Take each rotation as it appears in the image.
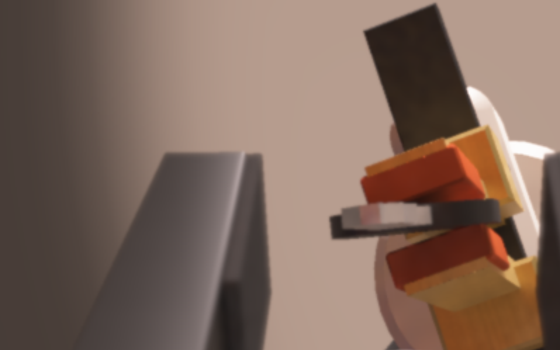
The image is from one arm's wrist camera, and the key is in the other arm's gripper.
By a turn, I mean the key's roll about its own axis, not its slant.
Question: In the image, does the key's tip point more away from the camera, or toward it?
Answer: Toward
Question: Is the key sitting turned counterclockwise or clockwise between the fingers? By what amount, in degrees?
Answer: Clockwise, 14 deg
